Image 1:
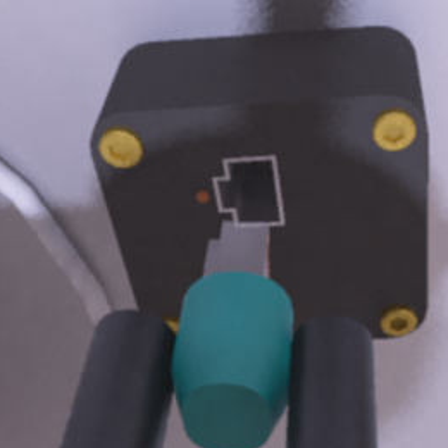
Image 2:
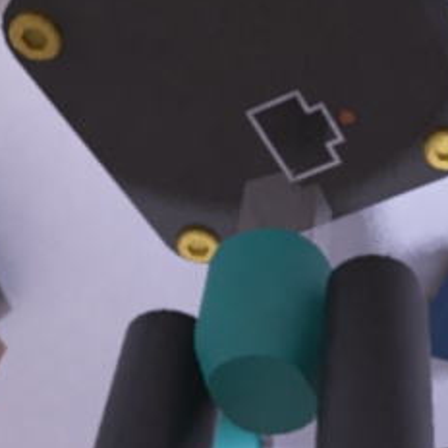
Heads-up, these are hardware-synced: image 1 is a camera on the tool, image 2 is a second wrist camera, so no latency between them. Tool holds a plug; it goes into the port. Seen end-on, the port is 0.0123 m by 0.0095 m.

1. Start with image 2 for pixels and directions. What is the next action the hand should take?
Roll the plug 6° anticlockwise, as seen from its rear end. Then guide it straight in.
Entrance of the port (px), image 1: x=254, y=192
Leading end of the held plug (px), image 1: x=247, y=252
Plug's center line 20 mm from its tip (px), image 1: x=236, y=344
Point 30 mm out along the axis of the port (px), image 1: x=240, y=314
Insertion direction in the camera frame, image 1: [0.01, -0.69, 0.73]
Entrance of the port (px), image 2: x=294, y=137
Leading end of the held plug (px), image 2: x=286, y=208
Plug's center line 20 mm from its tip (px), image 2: x=274, y=311
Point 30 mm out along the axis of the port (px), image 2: x=277, y=274
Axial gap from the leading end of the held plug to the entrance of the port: 16.3 mm
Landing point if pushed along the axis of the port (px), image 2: x=295, y=139
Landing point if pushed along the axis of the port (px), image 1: x=254, y=191
